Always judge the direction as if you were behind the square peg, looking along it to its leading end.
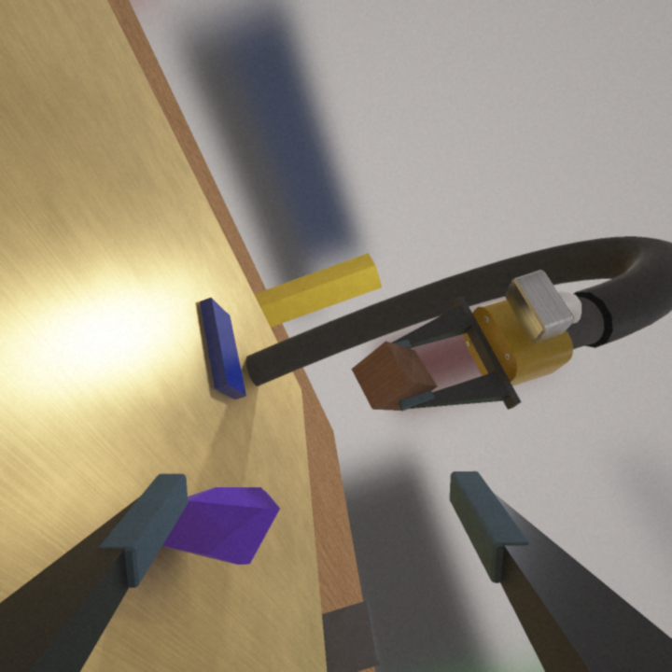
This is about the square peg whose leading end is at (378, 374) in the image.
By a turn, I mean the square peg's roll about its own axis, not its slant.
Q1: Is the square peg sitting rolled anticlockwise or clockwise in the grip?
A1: clockwise

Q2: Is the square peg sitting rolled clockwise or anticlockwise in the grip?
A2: clockwise
